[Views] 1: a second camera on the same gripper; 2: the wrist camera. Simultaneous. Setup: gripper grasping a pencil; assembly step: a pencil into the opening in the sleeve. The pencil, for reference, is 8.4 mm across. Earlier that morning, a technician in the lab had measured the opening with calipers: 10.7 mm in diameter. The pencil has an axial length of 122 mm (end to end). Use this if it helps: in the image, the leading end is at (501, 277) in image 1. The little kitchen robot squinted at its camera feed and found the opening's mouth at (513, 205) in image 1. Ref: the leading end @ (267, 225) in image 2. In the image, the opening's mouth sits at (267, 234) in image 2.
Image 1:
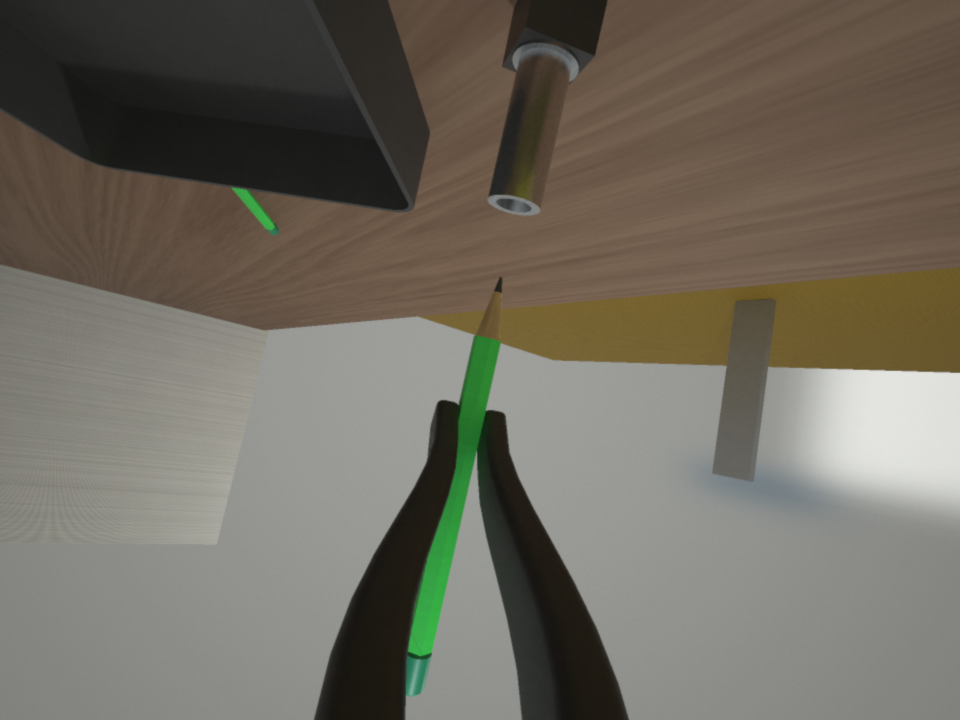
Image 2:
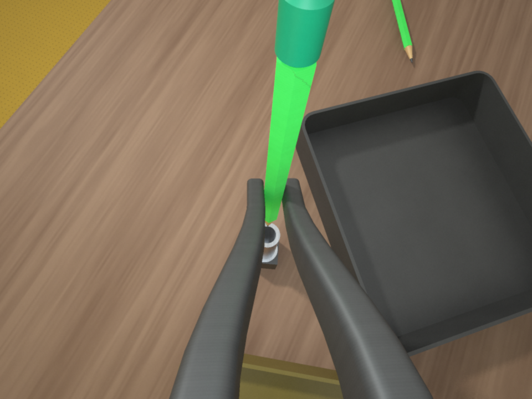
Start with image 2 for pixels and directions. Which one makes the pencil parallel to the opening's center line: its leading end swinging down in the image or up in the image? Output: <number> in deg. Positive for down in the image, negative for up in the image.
0
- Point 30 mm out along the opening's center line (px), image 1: (491, 305)
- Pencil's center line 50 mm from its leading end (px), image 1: (463, 445)
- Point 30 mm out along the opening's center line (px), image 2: (270, 219)
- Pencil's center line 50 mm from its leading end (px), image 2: (274, 187)
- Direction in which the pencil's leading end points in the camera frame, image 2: [-0.04, 0.37, 0.93]
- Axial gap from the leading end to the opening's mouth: 21 mm
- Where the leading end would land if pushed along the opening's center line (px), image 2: (265, 235)
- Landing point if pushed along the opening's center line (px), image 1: (517, 205)

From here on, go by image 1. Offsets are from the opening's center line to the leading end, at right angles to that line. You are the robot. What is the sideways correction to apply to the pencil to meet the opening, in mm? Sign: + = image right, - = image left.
-1 mm

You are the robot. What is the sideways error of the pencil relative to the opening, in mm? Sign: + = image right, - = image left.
+1 mm
